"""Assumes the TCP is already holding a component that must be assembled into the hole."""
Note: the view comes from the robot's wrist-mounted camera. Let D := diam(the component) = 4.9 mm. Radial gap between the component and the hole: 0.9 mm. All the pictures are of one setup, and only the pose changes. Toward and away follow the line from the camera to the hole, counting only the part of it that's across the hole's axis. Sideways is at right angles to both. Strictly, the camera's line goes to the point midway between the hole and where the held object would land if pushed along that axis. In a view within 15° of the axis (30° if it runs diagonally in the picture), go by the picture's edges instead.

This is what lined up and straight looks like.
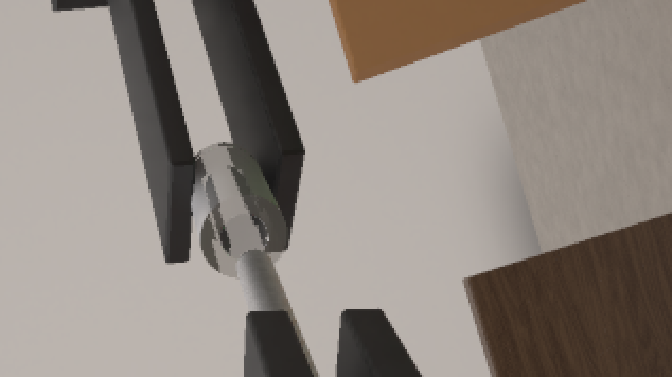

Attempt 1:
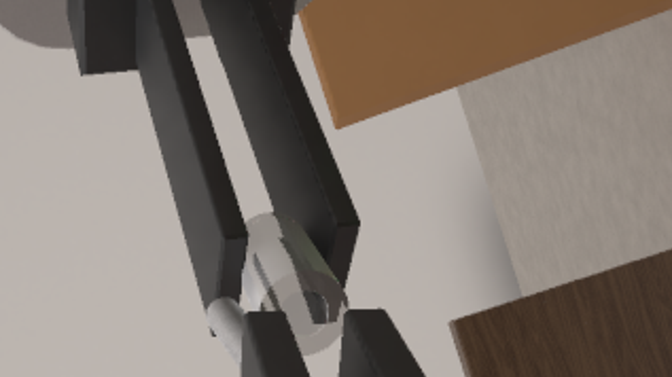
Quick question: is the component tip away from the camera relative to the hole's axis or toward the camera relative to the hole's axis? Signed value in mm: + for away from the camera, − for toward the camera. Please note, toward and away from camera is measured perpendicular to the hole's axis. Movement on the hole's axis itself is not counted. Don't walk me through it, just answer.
-5.3
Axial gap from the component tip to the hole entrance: 1.2 mm

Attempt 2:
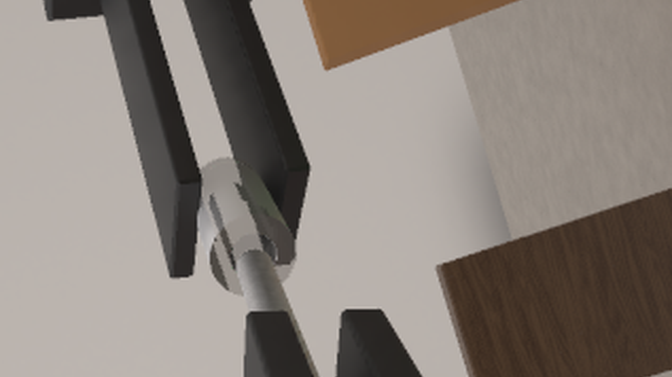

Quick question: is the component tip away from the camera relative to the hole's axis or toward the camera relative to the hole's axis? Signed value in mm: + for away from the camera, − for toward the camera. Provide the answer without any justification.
-3.2
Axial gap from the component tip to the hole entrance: 11.1 mm

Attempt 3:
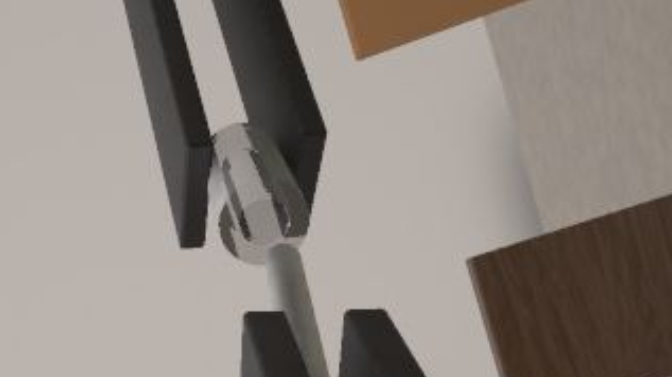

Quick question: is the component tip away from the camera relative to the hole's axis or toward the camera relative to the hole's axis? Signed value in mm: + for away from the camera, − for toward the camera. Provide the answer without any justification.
3.3
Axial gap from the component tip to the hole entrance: 6.8 mm

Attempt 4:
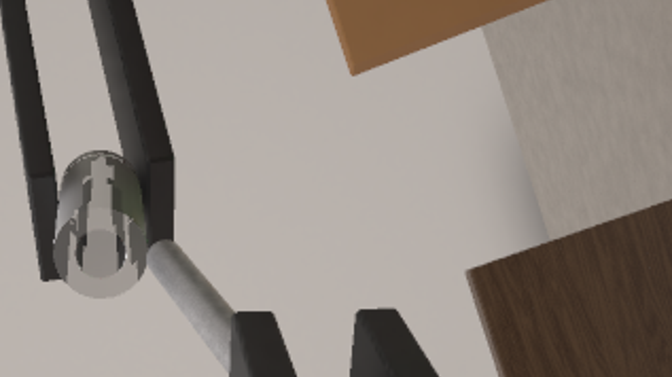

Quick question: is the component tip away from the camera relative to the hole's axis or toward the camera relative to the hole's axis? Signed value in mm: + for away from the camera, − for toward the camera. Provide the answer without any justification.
0.7
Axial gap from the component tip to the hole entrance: 0.9 mm

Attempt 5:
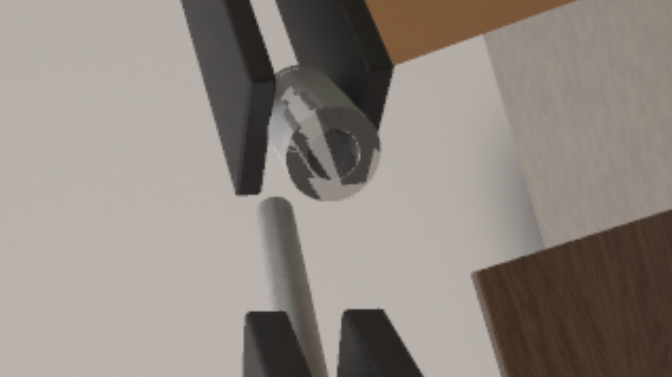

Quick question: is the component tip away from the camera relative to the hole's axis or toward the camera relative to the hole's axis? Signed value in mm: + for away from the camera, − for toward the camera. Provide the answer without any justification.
0.3
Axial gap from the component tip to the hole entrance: 5.8 mm

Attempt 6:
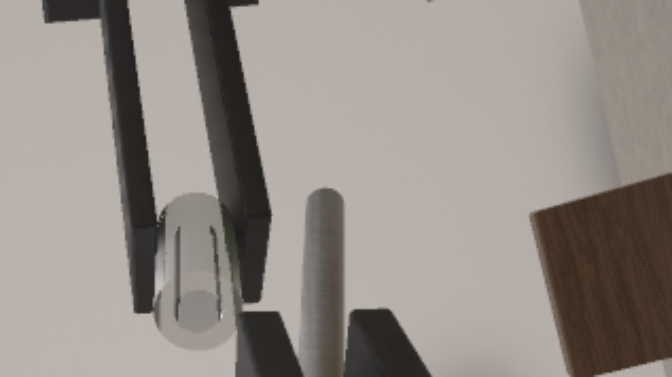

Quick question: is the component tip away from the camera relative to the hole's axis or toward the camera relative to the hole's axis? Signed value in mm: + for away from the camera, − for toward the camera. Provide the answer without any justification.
-13.8
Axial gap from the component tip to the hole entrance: 3.1 mm

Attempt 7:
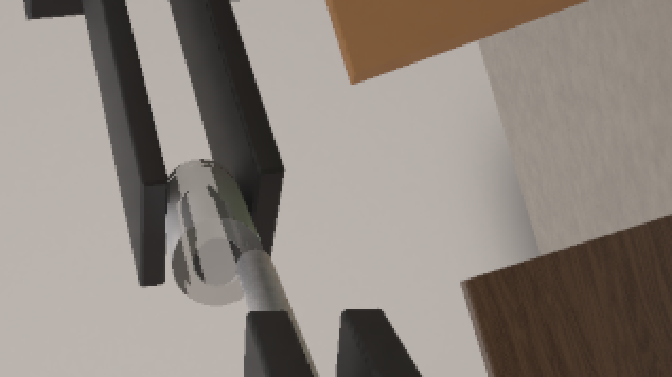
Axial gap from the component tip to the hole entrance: 1.6 mm
